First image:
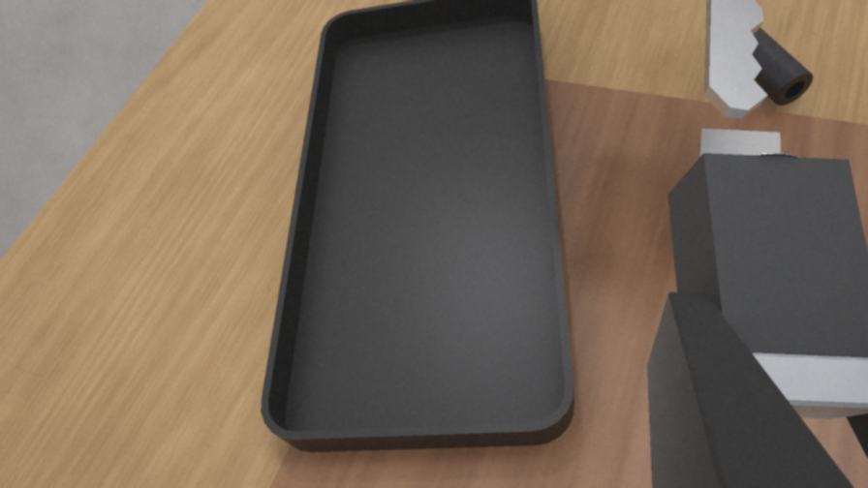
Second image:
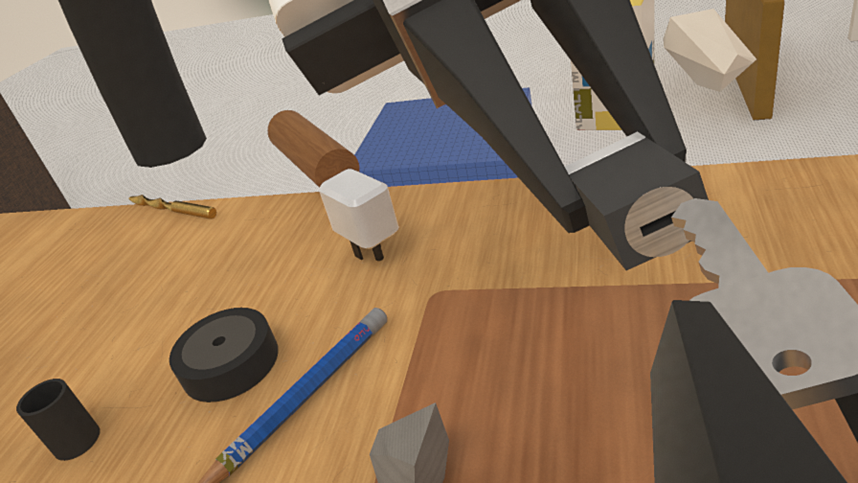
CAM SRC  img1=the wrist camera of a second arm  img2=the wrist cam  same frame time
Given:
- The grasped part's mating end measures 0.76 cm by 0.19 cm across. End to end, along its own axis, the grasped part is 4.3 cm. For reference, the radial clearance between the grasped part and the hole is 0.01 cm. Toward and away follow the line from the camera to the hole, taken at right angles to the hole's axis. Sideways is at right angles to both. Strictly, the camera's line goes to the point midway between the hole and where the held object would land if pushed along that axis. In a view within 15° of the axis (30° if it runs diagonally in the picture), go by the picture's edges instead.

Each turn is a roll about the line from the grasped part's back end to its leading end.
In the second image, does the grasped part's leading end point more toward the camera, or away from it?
away
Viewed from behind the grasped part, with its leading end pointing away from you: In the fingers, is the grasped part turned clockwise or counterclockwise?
counterclockwise
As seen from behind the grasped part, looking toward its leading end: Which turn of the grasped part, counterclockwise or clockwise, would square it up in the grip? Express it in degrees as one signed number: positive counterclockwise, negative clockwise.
-27
